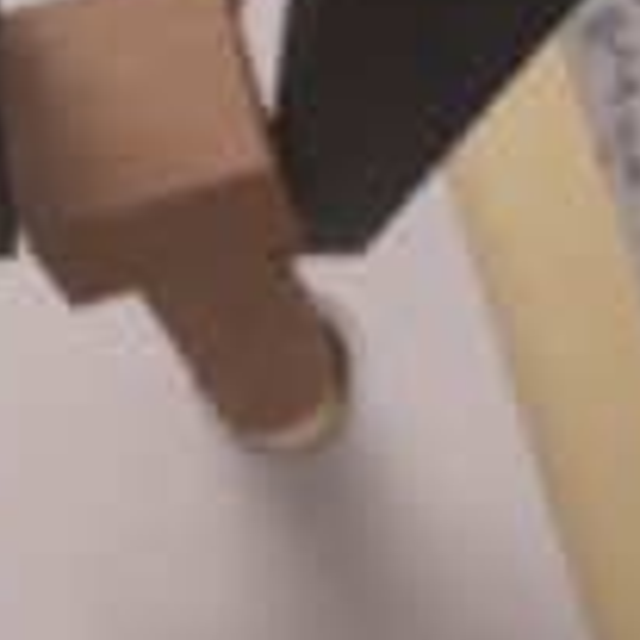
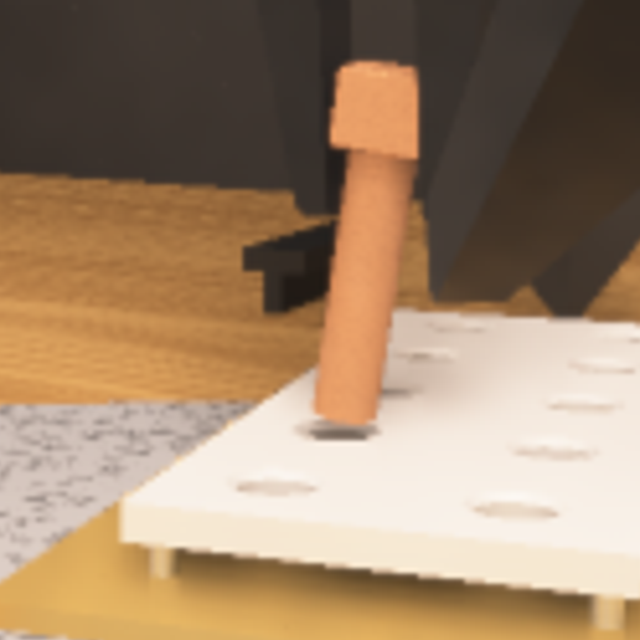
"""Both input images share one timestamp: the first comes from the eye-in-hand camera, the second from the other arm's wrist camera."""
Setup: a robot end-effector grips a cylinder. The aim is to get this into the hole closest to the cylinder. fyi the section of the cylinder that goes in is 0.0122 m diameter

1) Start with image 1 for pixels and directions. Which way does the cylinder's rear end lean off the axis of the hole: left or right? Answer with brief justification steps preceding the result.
Tip at (267, 368)
50 mm back along its center line: (163, 176)
If it were straight, that would be at (269, 174)
The difference has a component of 105.5 px left
At about 14.42 px/mm, that's 105.5 / 14.42 = 7.3 mm
Its rear end leans asin(7.3 / 50) = 8° that way, so its tip points right
Final answer: Left
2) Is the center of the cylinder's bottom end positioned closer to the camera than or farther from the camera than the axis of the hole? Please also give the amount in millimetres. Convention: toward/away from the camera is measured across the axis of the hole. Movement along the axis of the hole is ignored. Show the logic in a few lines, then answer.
Image 1: tip at (267, 368), hole at (279, 368)
Image 2: tip at (344, 413), hole at (336, 430)
Let g be the gap along the axis, d the offset away from image 1's camera, and s the offset to the right in image 1
s ≈ -1.1 mm
In image 1 it looks 0.0 mm out along the axis: 0.27 g + 0.96 d + 0.01 s = 0.0
In image 2 it looks 3.2 mm out along the axis: 0.97 g - 0.2 d + 0.12 s = 3.2
Solving: g = 3.2 mm, d = -0.9 mm
Final answer: 0.9 mm closer
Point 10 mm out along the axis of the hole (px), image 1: (280, 338)
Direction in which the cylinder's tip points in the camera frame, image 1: [0.21, 0.33, 0.92]
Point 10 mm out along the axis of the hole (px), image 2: (337, 378)
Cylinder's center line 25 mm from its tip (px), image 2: (363, 285)
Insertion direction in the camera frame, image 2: [0.00, 0.99, 0.14]
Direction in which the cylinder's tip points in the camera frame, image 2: [-0.12, 0.97, 0.22]
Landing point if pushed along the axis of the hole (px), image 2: (344, 430)
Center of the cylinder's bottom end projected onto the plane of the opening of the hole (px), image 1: (266, 377)
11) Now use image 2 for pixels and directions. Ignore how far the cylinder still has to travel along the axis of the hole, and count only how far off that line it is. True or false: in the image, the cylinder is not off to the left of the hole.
True
